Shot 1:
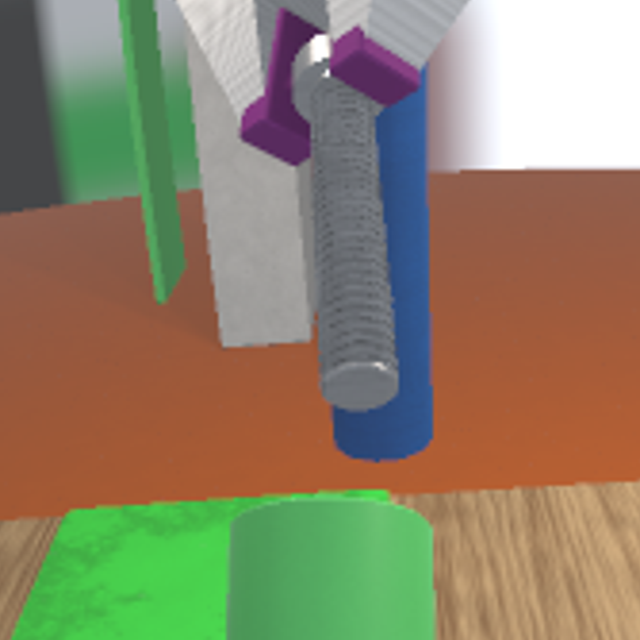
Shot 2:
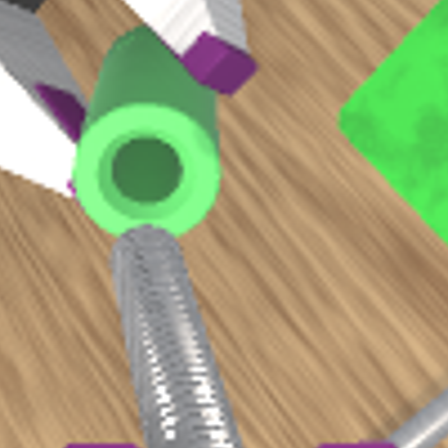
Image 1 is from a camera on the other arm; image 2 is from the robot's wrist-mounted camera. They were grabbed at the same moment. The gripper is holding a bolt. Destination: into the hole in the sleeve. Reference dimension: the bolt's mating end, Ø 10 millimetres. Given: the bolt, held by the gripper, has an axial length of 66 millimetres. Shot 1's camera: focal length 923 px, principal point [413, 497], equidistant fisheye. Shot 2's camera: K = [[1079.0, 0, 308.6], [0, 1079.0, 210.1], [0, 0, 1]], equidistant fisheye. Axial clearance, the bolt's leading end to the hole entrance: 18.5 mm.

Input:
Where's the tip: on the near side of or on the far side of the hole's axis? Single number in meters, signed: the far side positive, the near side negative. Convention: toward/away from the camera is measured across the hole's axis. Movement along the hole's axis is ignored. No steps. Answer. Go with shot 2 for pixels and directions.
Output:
0.004
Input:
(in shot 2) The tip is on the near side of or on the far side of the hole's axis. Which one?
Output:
Far side
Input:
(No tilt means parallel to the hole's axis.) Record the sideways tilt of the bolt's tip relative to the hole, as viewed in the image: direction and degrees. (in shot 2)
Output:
Left, 9°
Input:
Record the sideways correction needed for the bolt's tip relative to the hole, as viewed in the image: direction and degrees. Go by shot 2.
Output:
Right, 9°
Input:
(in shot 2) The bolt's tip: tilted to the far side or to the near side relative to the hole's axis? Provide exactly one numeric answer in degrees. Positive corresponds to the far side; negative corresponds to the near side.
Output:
-1
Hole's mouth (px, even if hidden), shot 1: [331, 528]
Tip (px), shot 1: [360, 390]
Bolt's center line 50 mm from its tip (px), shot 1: [342, 124]
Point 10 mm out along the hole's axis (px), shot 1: [332, 445]
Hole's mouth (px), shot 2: [146, 175]
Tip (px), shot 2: [145, 255]
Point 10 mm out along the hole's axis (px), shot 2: [143, 201]
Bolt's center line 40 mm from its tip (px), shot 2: [189, 431]
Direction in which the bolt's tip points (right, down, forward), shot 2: [-0.25, -0.42, 0.87]
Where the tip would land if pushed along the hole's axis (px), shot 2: [150, 202]
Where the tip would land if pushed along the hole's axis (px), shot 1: [359, 537]
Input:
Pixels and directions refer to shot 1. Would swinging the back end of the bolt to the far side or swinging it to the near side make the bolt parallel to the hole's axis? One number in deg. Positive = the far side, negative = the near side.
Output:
-8
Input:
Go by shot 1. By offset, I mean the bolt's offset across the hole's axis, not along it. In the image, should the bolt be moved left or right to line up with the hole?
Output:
Left
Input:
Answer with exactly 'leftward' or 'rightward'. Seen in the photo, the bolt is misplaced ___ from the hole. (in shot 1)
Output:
rightward
